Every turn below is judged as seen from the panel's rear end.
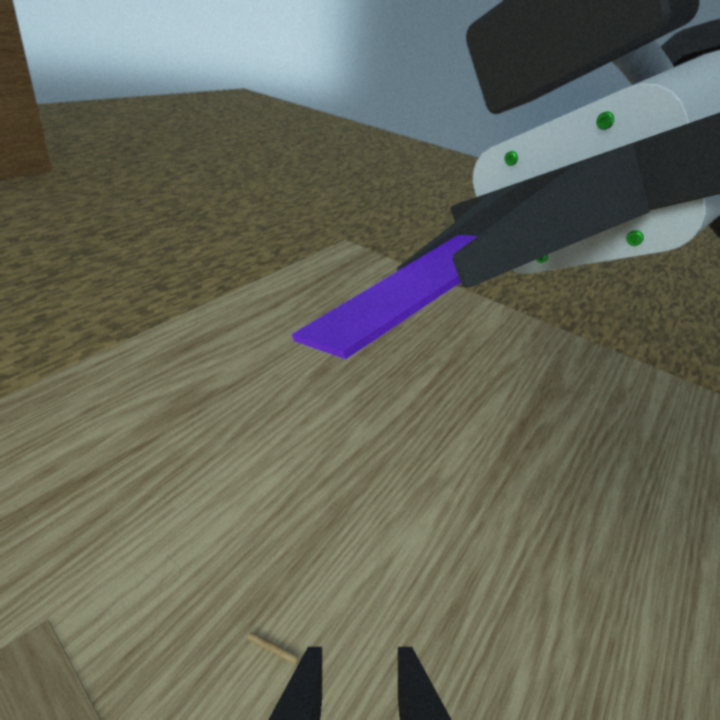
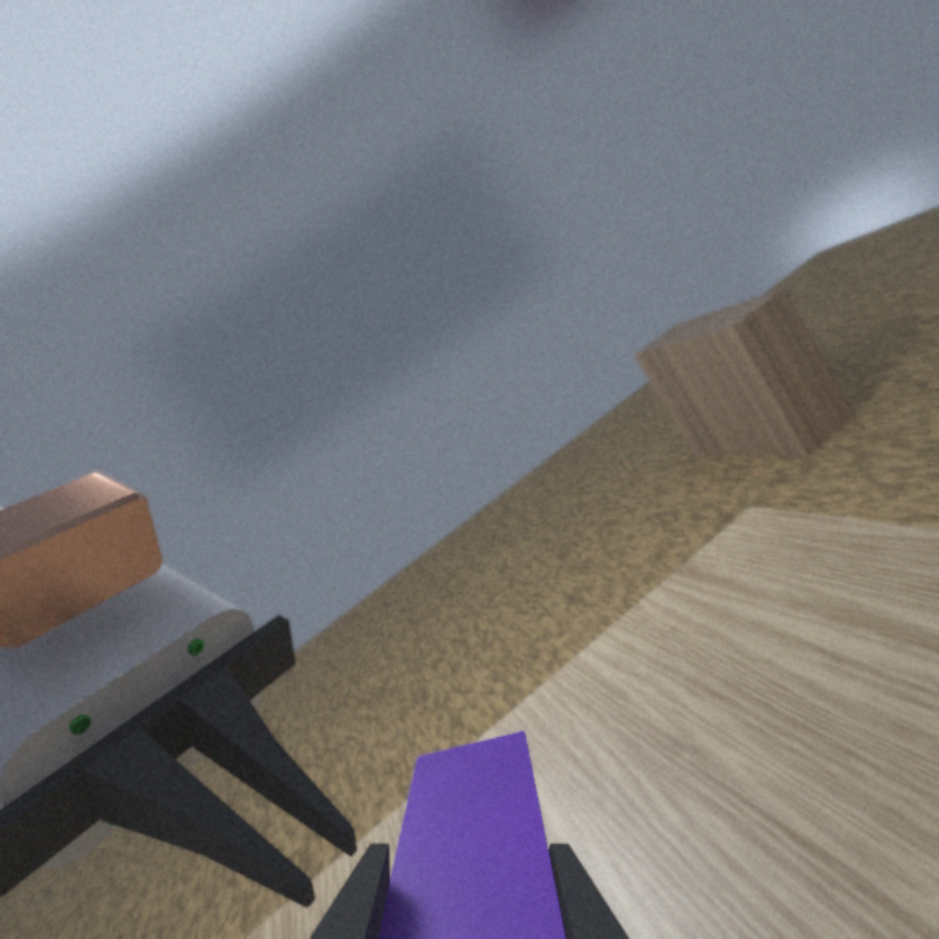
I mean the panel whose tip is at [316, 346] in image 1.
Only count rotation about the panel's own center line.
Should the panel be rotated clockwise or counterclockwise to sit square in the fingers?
Clockwise
